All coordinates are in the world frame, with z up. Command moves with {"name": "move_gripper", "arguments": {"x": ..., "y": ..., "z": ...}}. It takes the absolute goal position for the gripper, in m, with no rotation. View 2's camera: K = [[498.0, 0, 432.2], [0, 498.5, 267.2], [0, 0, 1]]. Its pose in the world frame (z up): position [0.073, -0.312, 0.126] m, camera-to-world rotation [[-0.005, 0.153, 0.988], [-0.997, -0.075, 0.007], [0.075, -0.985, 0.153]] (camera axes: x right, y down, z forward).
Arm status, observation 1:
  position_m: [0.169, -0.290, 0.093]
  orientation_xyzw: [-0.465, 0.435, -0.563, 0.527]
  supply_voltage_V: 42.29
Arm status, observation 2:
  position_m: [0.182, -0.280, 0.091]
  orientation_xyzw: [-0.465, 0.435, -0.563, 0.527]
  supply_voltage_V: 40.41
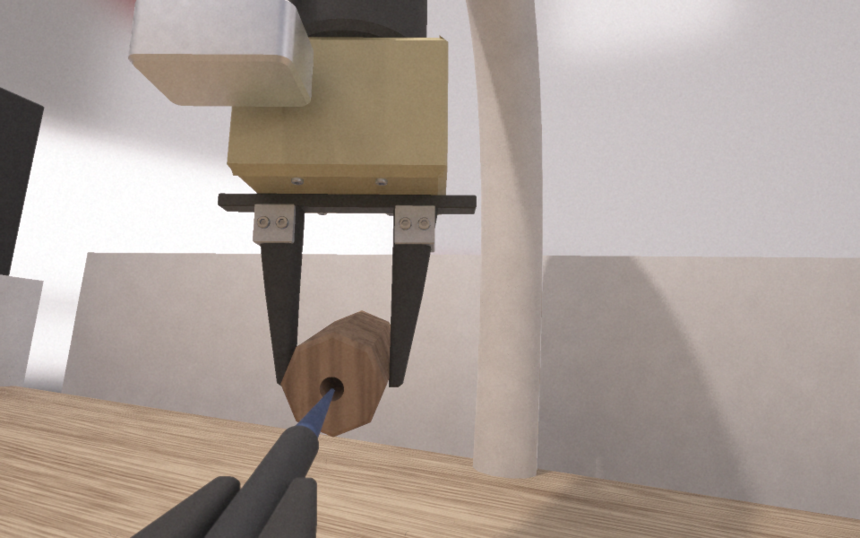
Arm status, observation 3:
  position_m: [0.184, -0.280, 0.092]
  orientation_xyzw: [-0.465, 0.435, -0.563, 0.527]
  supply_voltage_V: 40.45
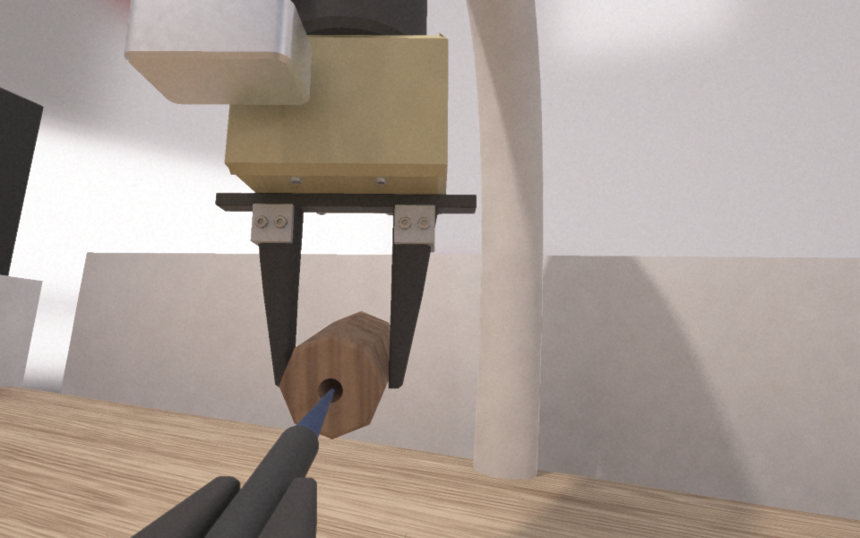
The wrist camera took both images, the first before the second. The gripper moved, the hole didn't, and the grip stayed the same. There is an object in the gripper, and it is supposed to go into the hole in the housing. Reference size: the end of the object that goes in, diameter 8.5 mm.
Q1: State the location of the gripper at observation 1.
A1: [0.169, -0.290, 0.093]
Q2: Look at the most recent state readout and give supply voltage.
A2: 40.45 V
